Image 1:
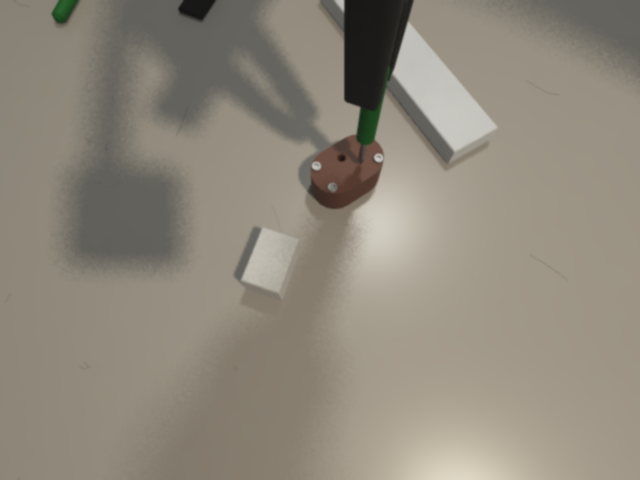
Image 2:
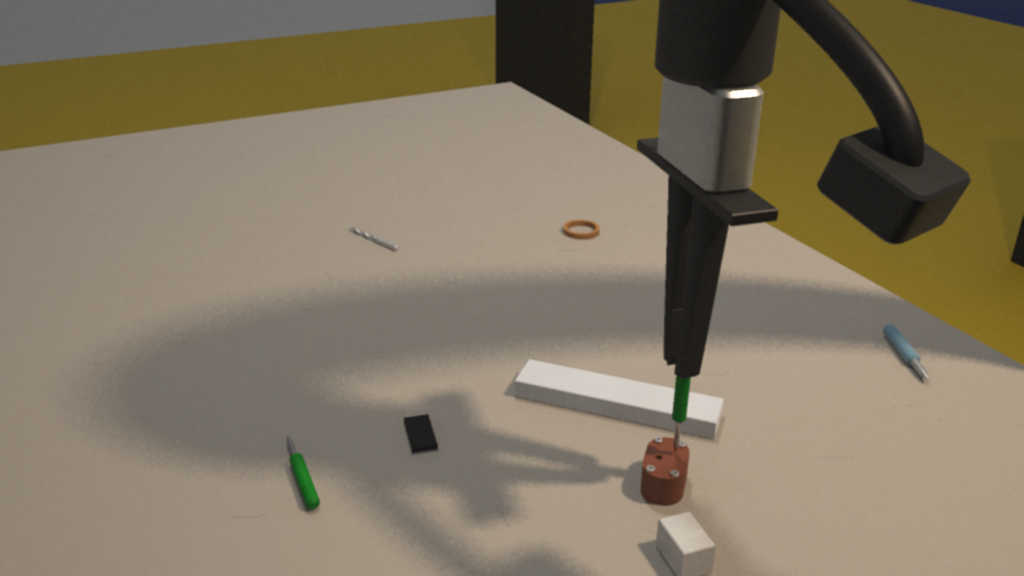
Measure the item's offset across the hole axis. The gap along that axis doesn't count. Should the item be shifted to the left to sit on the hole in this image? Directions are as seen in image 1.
Yes
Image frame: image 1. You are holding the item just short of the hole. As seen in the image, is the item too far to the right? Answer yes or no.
Yes
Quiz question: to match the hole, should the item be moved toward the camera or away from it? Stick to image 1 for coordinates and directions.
Away from it
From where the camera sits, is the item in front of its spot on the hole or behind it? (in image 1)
in front
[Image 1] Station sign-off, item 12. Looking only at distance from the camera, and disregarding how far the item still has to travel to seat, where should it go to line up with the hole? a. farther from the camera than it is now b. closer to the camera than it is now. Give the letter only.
a
